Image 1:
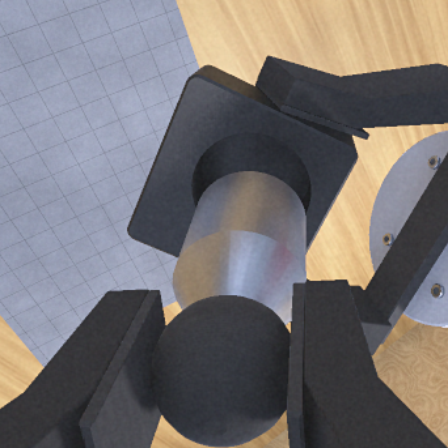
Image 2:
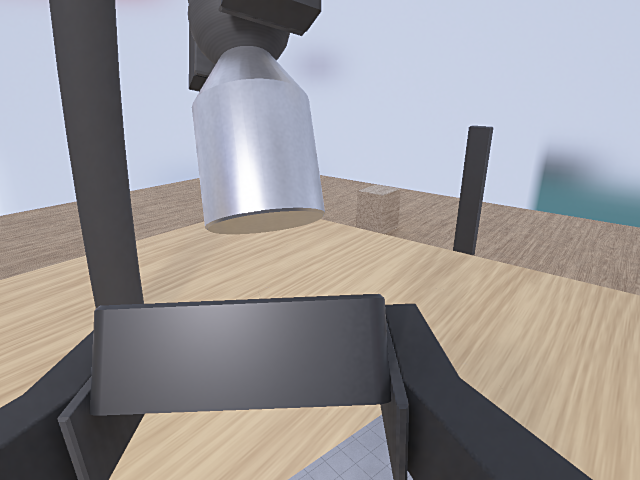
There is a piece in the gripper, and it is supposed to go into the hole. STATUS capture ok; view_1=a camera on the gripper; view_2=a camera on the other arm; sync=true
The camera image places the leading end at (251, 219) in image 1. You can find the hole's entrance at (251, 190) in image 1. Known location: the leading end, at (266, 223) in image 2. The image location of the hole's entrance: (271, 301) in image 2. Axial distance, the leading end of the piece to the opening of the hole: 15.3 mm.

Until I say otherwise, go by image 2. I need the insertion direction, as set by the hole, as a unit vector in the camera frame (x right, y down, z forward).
[0.04, 0.99, -0.16]
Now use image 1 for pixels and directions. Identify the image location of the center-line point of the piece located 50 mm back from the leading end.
(220, 400)
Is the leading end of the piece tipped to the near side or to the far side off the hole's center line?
near side
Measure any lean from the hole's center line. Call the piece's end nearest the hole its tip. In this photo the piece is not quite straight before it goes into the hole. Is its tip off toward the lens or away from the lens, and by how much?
Toward the lens, 6°
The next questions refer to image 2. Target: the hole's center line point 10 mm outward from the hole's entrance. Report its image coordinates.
(270, 251)
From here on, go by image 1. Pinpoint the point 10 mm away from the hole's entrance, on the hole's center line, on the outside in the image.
(247, 206)
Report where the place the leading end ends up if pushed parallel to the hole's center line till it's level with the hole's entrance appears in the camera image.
(257, 194)
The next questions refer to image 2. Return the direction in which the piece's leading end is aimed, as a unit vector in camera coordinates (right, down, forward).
[0.14, 0.98, -0.11]
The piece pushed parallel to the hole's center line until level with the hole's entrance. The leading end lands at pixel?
(268, 300)
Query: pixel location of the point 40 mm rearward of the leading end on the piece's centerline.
(243, 37)
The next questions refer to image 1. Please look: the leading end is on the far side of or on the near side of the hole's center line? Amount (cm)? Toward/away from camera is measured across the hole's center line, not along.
far side, 0.1 cm
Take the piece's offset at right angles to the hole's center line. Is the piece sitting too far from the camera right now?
Yes
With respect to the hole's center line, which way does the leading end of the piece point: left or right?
left
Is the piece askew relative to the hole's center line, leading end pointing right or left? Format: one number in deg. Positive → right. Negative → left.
-2
